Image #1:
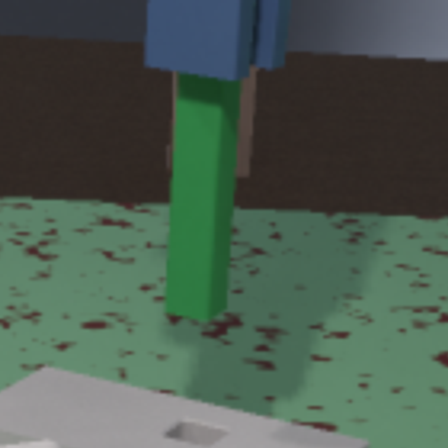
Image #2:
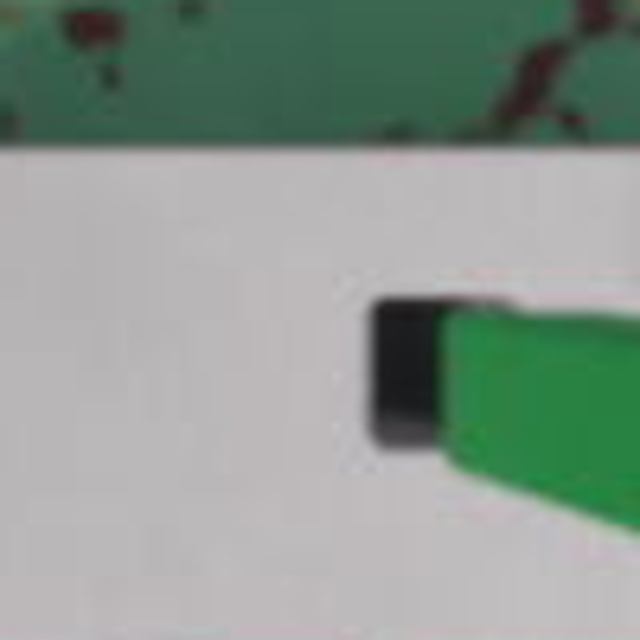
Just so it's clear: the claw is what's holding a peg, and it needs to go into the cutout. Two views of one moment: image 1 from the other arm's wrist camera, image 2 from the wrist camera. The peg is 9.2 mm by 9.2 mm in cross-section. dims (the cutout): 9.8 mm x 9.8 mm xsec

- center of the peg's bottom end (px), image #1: (195, 310)
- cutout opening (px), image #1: (196, 431)
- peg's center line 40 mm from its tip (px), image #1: (208, 96)
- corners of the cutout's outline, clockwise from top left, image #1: (160, 434), (184, 418), (230, 429), (208, 446)
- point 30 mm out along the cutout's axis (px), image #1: (207, 275)
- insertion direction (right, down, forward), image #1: [-0.07, 0.98, 0.17]
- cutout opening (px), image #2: (447, 371)
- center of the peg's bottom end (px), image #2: (525, 391)
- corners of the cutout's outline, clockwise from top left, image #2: (370, 294), (524, 294), (523, 447), (369, 447)
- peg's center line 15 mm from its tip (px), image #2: (612, 411)
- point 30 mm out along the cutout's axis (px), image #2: (597, 397)
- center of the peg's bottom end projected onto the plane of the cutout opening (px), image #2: (418, 371)
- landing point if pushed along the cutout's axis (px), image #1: (187, 429)
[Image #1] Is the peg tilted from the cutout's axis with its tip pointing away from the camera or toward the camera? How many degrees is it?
away, 1°
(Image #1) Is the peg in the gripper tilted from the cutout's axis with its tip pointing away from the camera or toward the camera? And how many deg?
away, 1°
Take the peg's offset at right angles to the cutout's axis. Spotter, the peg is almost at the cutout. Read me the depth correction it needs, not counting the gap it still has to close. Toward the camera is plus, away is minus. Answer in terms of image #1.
+0.7 mm
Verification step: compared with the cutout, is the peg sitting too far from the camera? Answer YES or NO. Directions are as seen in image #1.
YES
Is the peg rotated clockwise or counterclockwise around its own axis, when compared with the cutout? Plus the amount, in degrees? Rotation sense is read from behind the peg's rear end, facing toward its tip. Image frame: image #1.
0°
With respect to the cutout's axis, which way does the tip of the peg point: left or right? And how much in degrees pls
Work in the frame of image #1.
0°
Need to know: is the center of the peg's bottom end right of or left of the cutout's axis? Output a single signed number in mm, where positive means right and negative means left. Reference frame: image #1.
-1.7
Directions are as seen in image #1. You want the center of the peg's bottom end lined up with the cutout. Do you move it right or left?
right
